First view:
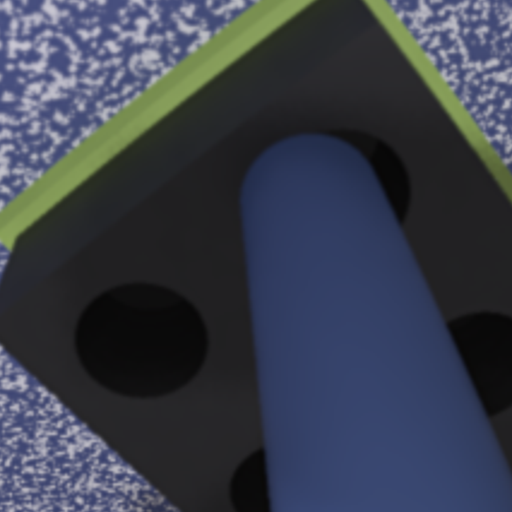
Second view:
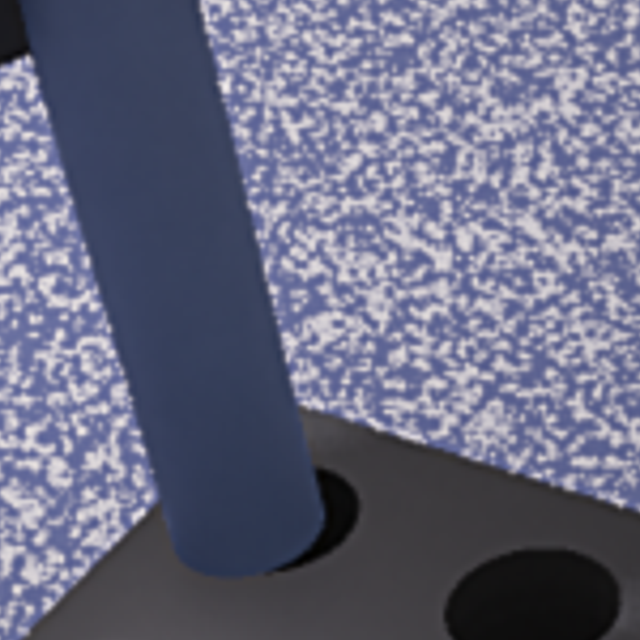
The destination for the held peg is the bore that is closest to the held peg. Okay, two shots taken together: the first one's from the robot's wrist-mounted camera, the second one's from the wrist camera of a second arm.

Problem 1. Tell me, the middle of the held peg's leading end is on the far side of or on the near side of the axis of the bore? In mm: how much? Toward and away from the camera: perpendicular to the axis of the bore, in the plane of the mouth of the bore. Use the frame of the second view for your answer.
near side, 0.5 mm
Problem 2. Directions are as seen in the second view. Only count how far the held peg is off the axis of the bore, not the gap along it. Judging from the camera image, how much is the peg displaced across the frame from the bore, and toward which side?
3.5 mm toward the left
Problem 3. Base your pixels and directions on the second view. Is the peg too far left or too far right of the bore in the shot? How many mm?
Left, 3.5 mm
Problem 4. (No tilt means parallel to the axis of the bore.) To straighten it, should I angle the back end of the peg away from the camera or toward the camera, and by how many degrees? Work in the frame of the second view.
Toward the camera, 2 degrees
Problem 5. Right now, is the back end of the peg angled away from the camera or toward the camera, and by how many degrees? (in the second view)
Away from the camera, 2 degrees
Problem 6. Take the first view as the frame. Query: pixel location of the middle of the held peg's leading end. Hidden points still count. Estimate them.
[310, 200]
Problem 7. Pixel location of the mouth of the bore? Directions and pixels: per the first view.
[340, 196]
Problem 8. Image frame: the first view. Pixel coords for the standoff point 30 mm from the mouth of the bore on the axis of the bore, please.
[382, 328]
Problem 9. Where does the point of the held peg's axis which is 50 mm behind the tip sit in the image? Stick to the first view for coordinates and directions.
[379, 454]
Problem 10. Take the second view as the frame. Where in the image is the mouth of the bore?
[280, 517]
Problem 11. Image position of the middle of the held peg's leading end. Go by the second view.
[247, 526]
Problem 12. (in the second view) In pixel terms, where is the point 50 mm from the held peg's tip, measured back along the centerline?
[139, 121]
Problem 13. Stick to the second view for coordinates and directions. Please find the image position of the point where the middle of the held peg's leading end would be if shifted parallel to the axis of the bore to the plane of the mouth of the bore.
[248, 529]
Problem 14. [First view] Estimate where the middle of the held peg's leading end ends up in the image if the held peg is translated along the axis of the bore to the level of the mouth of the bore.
[309, 199]
